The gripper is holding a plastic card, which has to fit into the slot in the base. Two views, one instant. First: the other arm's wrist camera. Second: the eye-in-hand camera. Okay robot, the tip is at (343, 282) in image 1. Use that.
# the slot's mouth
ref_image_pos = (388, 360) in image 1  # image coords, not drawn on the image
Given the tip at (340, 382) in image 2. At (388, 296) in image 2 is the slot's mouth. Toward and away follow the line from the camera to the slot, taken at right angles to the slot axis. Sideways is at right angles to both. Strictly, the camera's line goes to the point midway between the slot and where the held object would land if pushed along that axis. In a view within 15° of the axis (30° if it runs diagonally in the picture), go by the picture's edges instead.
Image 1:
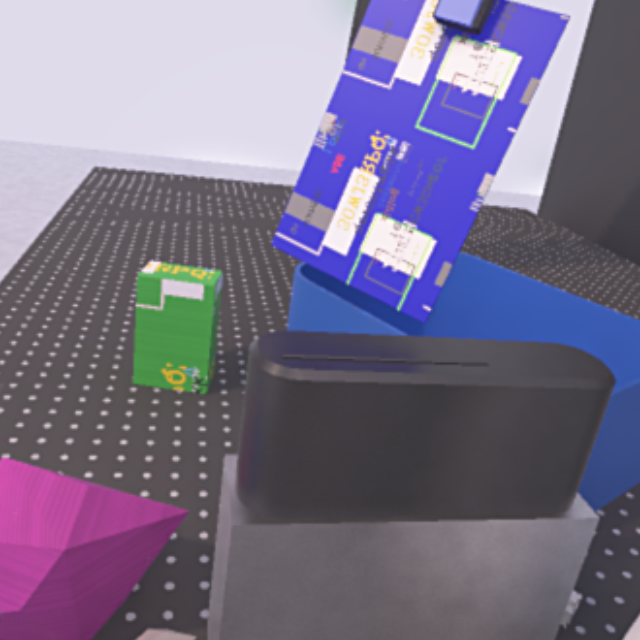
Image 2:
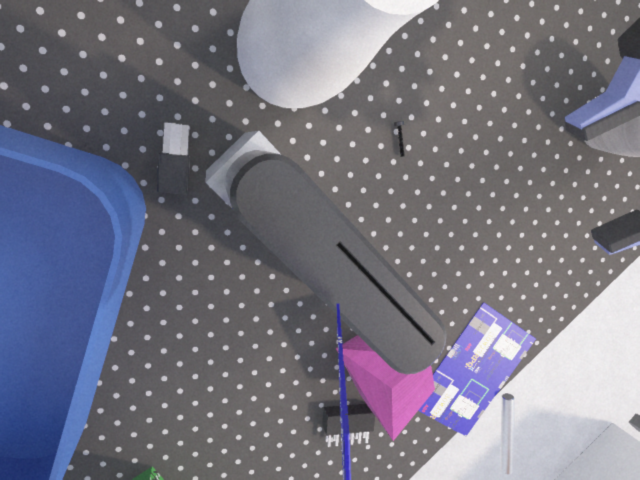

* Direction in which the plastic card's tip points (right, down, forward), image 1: [-0.39, 0.90, 0.19]

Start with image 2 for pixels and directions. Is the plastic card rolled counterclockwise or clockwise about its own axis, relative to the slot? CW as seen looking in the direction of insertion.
Clockwise

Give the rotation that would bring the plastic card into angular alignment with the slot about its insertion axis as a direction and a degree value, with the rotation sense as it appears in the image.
anticlockwise 41 deg

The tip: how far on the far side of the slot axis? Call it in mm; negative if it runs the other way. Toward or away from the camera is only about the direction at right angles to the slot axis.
9.3

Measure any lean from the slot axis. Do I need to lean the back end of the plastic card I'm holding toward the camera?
No.
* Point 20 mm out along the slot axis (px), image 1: (403, 287)
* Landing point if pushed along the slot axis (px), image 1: (339, 309)
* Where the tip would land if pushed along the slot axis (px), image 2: (333, 369)

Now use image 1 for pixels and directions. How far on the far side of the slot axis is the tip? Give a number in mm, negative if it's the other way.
28.4
